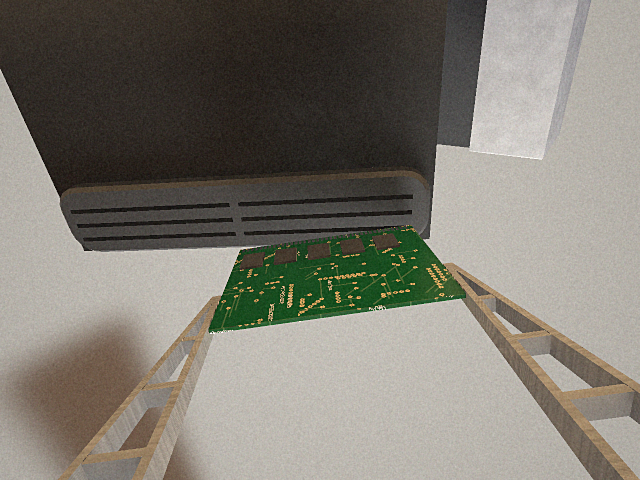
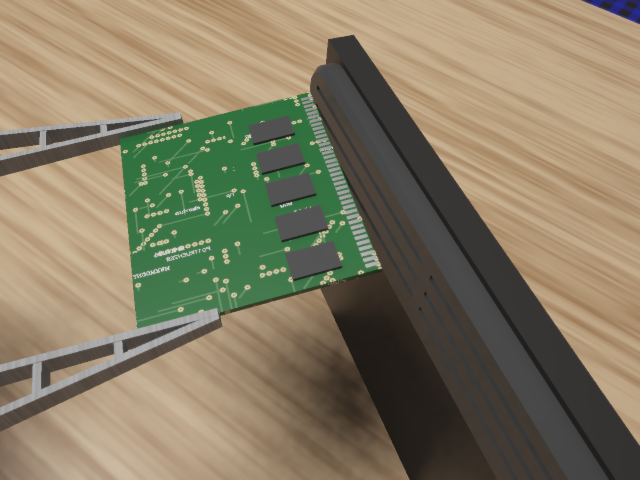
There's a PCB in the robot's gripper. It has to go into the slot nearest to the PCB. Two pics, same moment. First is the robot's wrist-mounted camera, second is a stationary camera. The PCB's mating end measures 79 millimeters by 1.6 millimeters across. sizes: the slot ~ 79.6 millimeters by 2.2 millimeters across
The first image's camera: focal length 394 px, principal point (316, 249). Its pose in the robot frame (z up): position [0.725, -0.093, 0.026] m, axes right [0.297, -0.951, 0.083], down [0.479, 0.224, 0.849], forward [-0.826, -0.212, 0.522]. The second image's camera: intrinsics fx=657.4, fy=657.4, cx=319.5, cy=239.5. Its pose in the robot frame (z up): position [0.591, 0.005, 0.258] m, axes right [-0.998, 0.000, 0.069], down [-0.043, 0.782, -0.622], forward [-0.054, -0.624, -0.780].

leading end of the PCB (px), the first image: (325, 238)
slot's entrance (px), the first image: (325, 230)
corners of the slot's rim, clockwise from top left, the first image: (246, 231), (408, 225), (408, 229), (247, 235)
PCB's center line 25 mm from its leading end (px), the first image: (328, 260)
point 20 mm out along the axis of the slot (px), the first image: (323, 253)
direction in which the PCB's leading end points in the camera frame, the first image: [-0.03, -0.37, 0.93]
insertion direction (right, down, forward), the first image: [0.07, -0.53, 0.85]
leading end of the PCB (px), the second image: (342, 170)
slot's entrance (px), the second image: (364, 166)
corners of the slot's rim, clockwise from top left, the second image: (318, 86), (421, 259), (420, 264), (318, 91)
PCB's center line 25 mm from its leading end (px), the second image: (262, 191)
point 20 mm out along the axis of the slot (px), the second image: (303, 180)
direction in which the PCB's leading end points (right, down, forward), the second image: [0.96, -0.26, 0.08]
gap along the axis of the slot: 7.4 mm
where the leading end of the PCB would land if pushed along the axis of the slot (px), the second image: (364, 165)
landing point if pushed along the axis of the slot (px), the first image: (326, 230)
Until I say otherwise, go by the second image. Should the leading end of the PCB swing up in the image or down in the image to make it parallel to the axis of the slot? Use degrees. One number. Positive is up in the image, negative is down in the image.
-1
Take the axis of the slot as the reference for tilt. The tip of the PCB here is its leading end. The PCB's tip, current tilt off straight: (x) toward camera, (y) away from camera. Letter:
x
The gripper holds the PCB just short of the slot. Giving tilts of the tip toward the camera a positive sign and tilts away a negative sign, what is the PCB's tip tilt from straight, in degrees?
+12°
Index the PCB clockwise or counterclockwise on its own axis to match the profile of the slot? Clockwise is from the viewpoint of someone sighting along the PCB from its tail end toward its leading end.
clockwise
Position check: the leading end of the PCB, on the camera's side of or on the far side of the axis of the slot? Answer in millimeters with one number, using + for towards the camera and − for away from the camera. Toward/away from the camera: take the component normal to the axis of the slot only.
0.1
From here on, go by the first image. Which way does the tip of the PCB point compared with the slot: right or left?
Left
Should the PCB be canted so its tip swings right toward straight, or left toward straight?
Right
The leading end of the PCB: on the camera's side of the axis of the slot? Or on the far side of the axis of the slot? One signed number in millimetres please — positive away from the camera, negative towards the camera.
0.2
